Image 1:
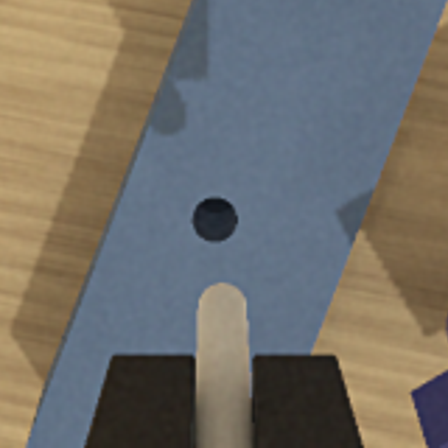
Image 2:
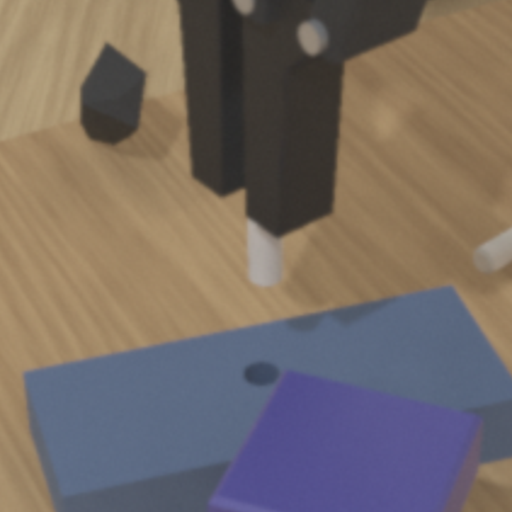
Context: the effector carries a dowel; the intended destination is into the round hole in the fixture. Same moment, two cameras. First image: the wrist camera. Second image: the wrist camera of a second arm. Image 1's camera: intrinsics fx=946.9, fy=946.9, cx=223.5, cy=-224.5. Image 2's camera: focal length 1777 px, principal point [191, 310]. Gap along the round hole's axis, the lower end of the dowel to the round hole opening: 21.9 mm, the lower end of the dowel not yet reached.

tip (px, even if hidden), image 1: [222, 303]
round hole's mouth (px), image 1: [214, 219]
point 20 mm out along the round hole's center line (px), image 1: [213, 296]
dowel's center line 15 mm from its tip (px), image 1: [223, 386]
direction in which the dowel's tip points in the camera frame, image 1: [-0.01, -0.02, 1.00]
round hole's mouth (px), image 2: [261, 373]
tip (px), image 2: [265, 278]
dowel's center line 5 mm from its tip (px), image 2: [265, 255]
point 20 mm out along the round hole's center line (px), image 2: [260, 284]
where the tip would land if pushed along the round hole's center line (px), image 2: [266, 376]
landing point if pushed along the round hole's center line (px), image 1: [222, 218]
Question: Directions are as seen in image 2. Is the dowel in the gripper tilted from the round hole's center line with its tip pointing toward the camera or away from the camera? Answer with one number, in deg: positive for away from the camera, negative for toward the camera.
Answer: 1.0
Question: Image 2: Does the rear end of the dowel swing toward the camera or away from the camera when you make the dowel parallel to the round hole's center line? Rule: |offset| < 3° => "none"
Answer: none
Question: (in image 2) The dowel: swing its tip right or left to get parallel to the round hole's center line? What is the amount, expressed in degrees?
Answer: 0.5° left
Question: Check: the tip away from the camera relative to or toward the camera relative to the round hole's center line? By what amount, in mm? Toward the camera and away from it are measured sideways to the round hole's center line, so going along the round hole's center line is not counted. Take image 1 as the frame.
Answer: 0.2 mm toward
